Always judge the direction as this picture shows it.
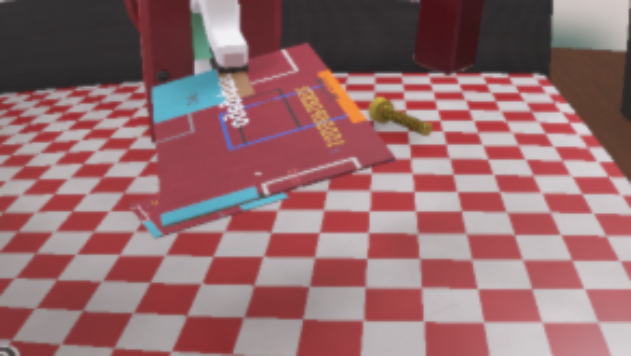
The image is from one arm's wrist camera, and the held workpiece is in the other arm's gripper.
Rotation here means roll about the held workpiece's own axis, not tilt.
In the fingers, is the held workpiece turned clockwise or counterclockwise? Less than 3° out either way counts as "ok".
counterclockwise
